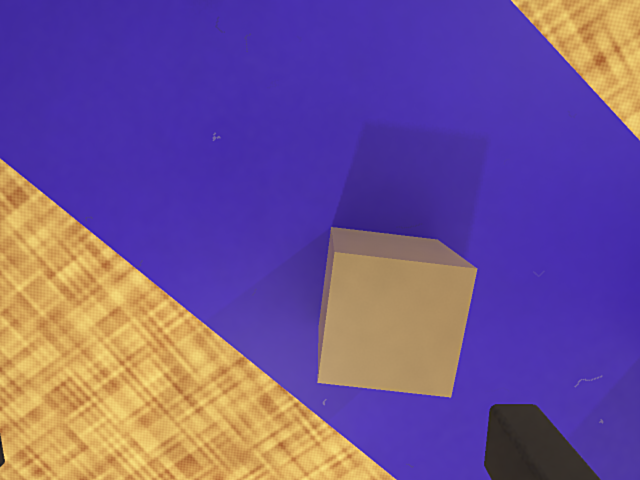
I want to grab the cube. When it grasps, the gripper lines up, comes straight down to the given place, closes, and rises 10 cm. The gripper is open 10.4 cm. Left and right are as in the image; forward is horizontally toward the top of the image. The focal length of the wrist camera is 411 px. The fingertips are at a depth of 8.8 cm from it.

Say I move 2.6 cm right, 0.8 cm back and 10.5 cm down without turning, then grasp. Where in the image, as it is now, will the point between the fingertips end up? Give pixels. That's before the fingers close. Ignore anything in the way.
[341, 300]

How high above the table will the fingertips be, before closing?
2.5 cm

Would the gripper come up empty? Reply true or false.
false

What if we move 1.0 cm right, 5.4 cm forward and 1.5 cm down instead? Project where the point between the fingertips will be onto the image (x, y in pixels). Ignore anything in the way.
[290, 177]

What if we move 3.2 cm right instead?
[395, 435]

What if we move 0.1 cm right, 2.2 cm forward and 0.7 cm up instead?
[236, 355]
